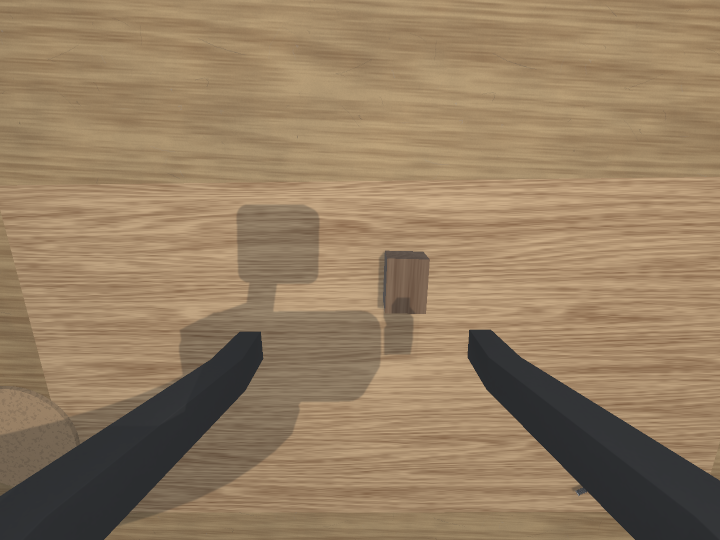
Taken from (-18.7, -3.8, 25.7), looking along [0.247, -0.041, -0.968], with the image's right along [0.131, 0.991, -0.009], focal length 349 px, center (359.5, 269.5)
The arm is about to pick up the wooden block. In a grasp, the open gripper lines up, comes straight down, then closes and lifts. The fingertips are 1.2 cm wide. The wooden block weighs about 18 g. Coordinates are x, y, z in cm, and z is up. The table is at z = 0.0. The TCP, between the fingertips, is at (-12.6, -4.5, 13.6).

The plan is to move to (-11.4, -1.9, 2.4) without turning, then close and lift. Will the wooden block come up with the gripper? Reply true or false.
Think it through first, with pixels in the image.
Open fingertips: (347, 283) and (459, 282)
Their height above the table: 2.4 cm
Way in: clear.
The fingers overlap it by 0.3 cm from their tips.
Width at the pads: 2.8 cm
Once gripped, the pads press on it head-on.
Weight: about 18 g
Center of mass: (404, 281), 0.2 cm horizontally from the middle of where it's gripped
The pads can hold that.
Answer: true

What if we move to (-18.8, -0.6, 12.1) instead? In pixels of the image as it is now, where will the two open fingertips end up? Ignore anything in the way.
(342, 166) and (552, 163)

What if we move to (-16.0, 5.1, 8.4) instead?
(471, 211) and (632, 209)

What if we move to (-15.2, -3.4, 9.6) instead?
(298, 255) and (463, 253)

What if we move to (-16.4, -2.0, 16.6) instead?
(295, 258) and (588, 255)

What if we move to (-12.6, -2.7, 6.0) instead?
(328, 282) and (461, 281)

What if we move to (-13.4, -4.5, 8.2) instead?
(288, 285) and (437, 283)

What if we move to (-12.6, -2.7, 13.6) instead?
(309, 339) and (516, 338)
